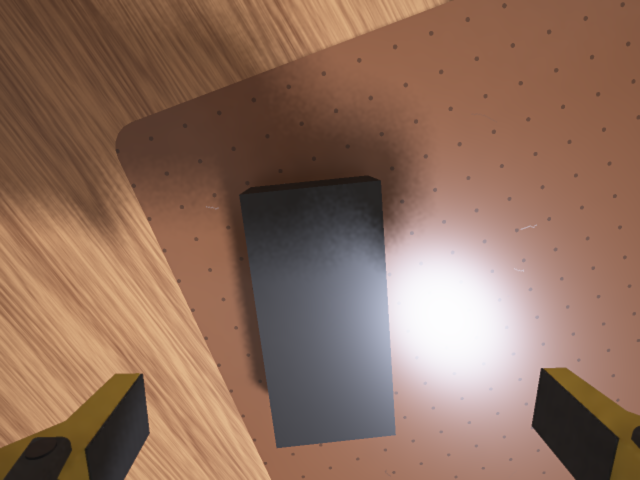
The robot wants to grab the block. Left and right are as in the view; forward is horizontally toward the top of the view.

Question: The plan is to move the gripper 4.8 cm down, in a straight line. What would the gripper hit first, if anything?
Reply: Nothing

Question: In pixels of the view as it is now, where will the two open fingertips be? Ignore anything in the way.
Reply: [199, 320] and [461, 318]

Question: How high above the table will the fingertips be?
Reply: 2.2 cm
